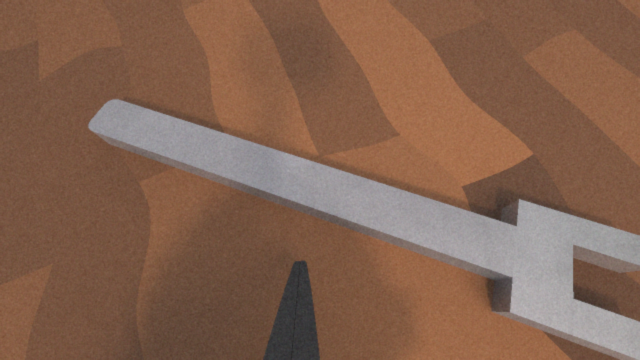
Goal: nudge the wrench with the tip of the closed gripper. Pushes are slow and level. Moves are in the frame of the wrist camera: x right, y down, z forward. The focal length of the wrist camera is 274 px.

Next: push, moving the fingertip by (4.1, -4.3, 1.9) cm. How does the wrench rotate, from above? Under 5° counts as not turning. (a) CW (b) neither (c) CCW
b
